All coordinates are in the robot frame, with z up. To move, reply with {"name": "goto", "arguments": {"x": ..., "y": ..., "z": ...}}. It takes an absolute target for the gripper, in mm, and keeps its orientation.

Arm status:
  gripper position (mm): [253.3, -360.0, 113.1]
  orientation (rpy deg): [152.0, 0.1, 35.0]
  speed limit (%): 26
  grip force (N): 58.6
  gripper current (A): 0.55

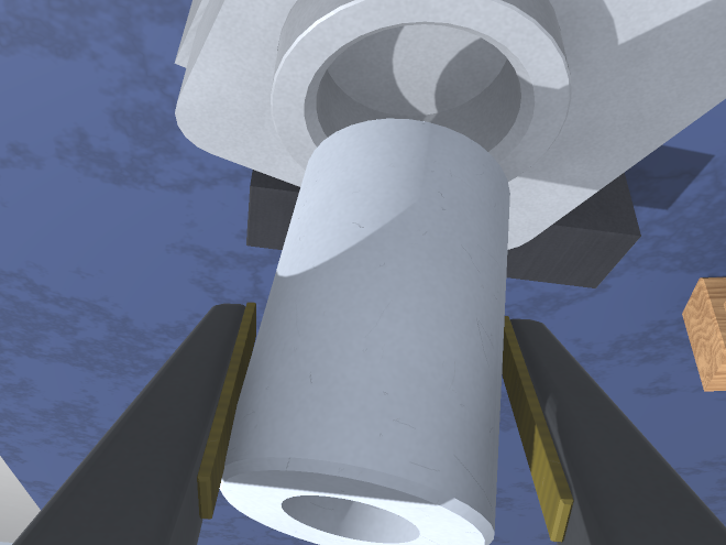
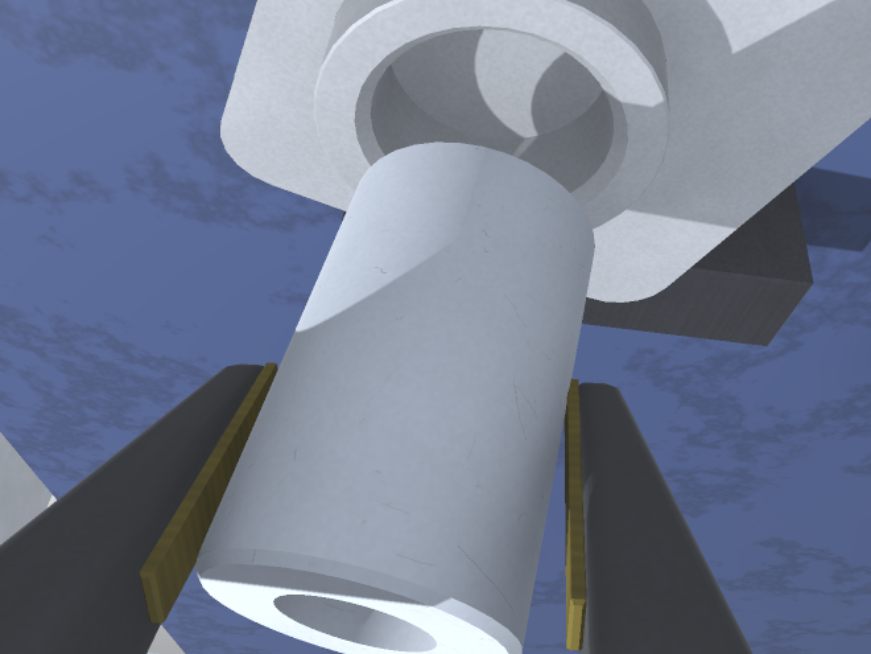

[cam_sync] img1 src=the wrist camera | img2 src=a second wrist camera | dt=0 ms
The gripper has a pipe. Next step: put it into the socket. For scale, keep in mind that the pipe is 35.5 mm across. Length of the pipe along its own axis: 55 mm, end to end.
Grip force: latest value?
58.6 N
